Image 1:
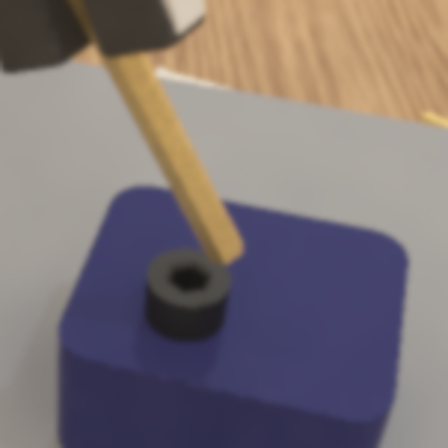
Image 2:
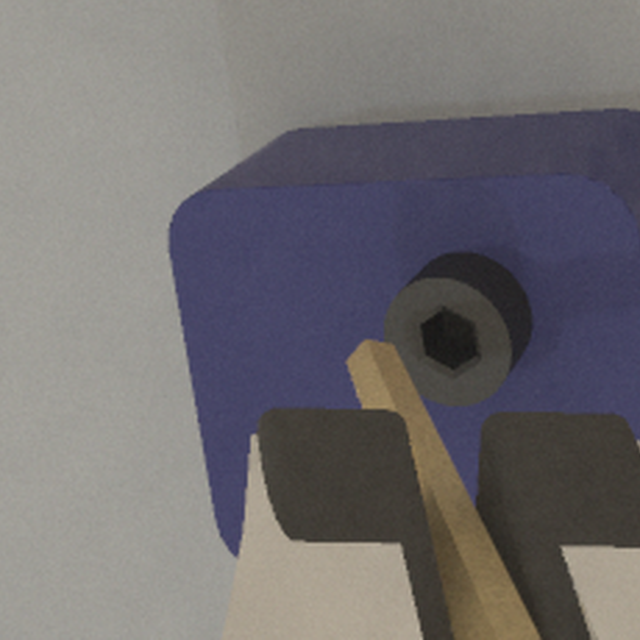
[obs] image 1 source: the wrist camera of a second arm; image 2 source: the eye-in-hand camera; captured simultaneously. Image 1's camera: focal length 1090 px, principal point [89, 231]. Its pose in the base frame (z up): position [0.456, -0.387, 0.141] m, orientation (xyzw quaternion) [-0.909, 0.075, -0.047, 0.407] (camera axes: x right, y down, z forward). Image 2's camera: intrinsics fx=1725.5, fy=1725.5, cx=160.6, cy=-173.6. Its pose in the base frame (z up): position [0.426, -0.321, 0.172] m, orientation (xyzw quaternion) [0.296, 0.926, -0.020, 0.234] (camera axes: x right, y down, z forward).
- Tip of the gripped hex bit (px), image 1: [226, 253]
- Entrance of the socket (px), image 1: [188, 276]
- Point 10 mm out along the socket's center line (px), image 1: [196, 210]
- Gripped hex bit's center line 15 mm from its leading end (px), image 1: [173, 151]
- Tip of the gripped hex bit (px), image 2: [374, 365]
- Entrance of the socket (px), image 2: [446, 342]
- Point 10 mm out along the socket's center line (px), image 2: [402, 396]
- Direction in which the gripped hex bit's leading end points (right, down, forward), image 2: [0.01, 0.04, 1.00]
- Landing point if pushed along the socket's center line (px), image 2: [395, 341]
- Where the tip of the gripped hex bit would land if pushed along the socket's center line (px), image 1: [222, 284]
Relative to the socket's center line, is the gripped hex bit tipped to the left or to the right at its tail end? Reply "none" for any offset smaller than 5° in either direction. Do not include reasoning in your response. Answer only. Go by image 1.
Left
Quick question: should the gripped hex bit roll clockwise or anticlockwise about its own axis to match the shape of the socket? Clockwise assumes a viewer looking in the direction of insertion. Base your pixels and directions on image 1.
Clockwise
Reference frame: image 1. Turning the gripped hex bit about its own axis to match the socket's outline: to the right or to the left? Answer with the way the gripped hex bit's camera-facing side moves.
Left
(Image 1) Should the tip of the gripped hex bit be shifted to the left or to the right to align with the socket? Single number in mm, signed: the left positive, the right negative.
3.9
